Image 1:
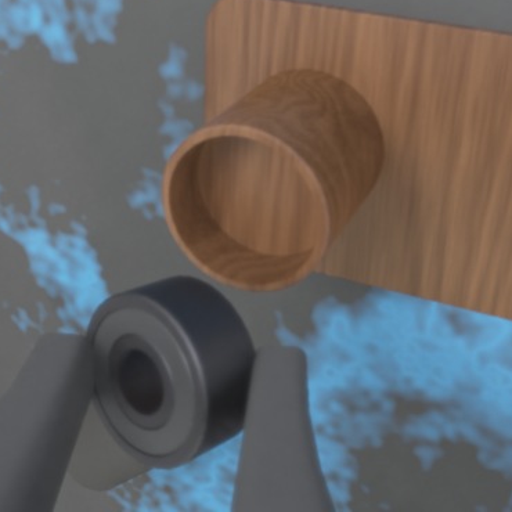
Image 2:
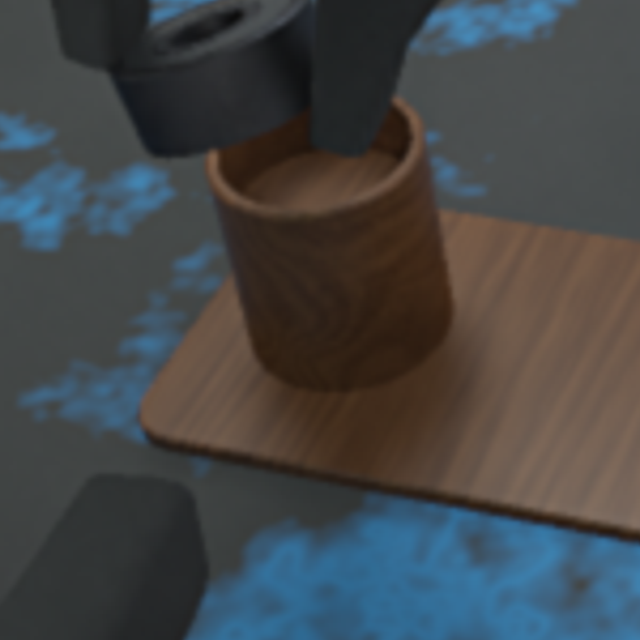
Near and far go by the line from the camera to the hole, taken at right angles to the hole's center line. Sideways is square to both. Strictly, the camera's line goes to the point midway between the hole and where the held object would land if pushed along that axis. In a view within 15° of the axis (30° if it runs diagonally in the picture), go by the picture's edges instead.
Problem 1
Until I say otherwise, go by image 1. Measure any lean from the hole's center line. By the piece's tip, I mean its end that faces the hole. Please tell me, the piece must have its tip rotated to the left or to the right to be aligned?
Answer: To the left.

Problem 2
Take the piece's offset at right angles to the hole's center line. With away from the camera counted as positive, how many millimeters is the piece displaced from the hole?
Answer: 10.0 mm

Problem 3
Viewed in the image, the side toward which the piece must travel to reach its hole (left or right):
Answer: Left

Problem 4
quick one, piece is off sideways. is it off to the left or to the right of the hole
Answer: to the right

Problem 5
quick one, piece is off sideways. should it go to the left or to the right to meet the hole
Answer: to the left
